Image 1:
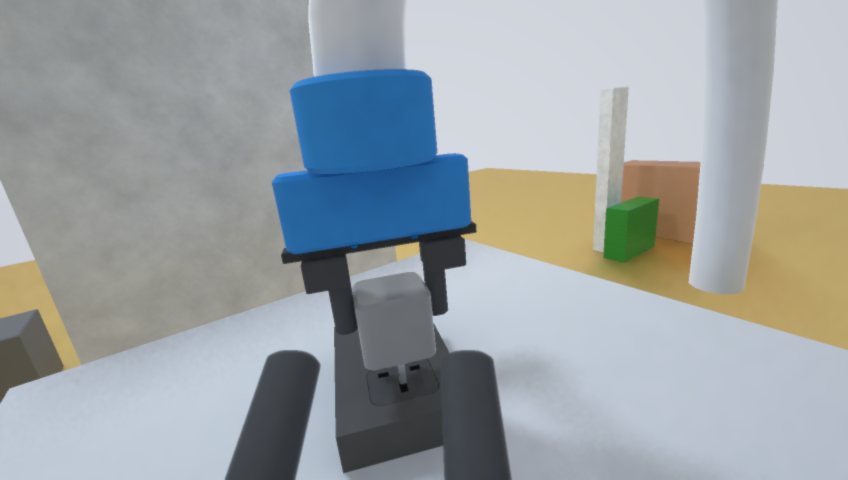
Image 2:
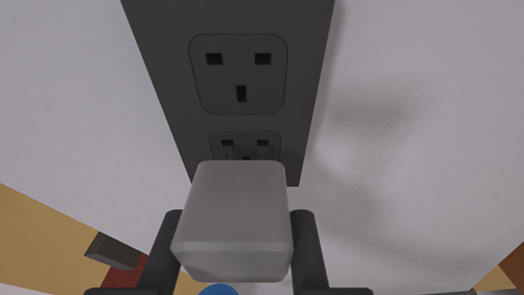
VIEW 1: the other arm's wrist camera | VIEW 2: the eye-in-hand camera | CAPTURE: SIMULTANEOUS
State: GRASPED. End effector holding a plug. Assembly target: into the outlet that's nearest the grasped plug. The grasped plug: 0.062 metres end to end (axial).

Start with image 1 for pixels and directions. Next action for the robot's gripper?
It's lined up and straight, so guide it straight in.
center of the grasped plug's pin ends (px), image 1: [400, 373]
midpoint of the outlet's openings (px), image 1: [401, 379]
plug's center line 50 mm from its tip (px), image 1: [391, 305]
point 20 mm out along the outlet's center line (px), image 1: [398, 354]
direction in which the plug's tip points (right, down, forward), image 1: [0.09, 0.95, 0.30]
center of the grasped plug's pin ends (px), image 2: [245, 159]
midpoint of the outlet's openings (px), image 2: [246, 153]
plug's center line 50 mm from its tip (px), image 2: [238, 238]
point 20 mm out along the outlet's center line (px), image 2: [243, 177]
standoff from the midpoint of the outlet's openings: 5.4 mm
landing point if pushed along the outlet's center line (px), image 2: [246, 153]
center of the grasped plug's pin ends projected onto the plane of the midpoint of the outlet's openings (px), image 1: [401, 379]
